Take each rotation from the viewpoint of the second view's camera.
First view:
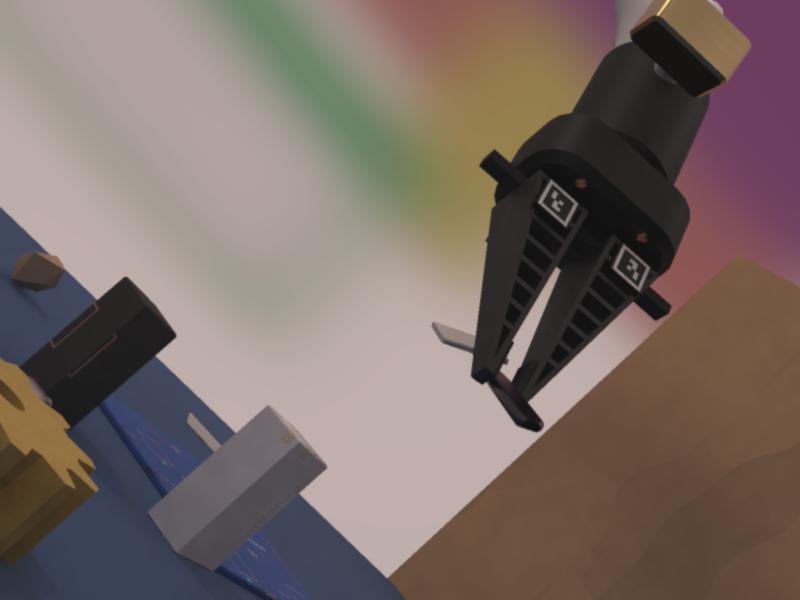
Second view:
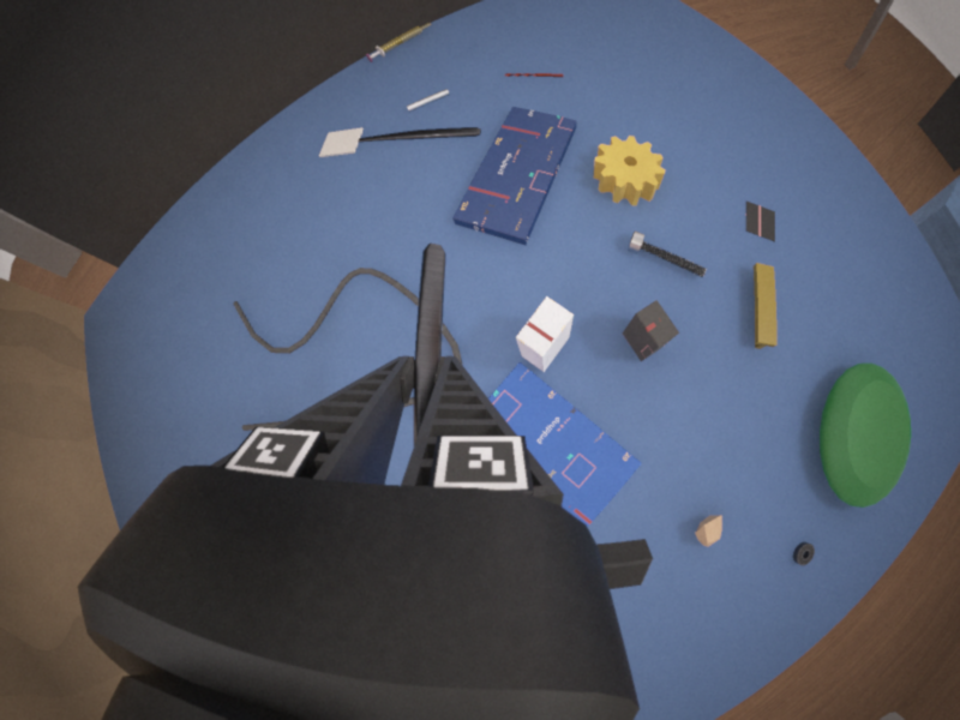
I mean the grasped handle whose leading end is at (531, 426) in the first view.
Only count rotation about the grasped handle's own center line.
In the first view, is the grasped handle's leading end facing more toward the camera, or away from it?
Toward
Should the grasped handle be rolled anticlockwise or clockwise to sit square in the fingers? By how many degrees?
Anticlockwise, 21 degrees
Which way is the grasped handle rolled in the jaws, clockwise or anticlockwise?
Clockwise
